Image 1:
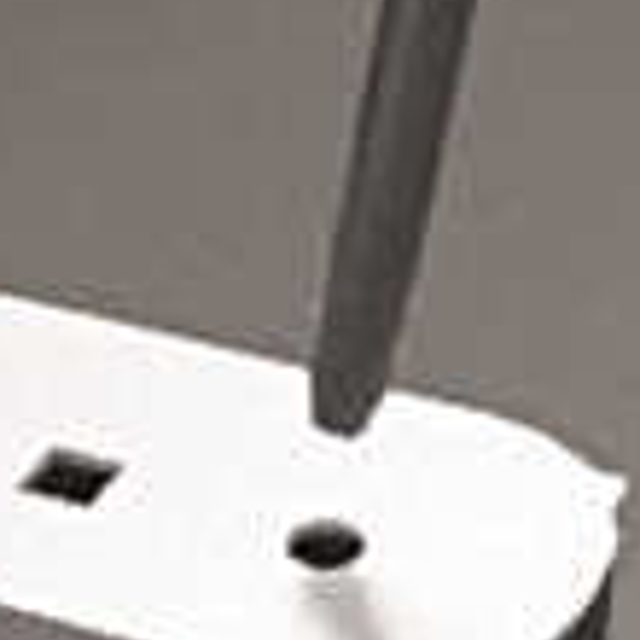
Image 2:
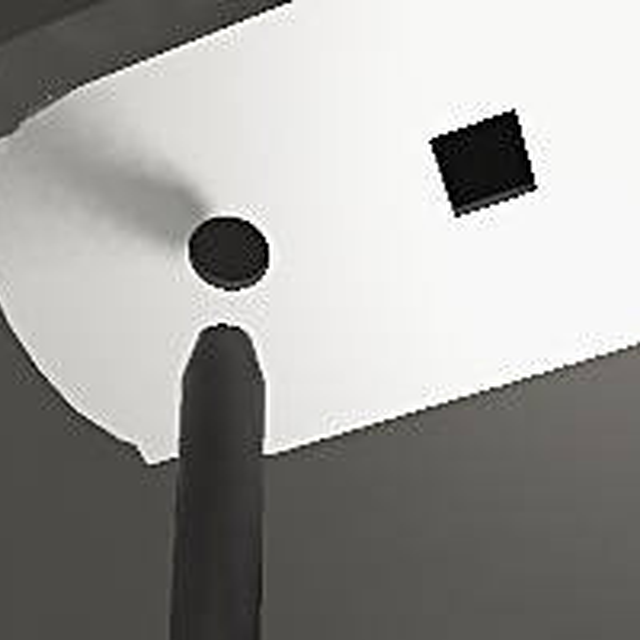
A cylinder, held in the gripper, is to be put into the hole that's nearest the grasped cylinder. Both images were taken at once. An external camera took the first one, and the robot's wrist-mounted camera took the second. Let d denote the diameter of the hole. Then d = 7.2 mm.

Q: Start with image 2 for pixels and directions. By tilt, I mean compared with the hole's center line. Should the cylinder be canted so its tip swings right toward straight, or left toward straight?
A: Right

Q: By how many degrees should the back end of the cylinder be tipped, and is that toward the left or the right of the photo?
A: 3°, toward the left.

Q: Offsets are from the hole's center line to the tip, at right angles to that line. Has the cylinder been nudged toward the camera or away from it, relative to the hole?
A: Away from it

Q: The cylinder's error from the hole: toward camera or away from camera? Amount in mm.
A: Away from camera, 1.7 mm.

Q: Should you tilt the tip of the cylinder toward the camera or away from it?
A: away

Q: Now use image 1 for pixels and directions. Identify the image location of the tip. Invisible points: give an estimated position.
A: x=337, y=428

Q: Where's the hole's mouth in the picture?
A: x=325, y=543

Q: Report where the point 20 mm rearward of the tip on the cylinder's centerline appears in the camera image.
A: x=388, y=189

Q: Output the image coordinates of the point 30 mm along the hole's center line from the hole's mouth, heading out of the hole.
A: x=316, y=222

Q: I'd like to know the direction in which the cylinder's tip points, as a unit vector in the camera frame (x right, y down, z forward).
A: [-0.20, 0.85, 0.49]

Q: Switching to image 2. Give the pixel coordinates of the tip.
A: x=225, y=341

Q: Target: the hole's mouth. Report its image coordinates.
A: x=229, y=254

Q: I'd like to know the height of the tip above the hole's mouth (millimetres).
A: 10.3

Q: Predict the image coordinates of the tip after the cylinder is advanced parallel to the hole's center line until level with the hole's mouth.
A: x=231, y=272

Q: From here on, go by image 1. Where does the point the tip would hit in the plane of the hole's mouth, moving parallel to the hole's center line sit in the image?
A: x=340, y=534
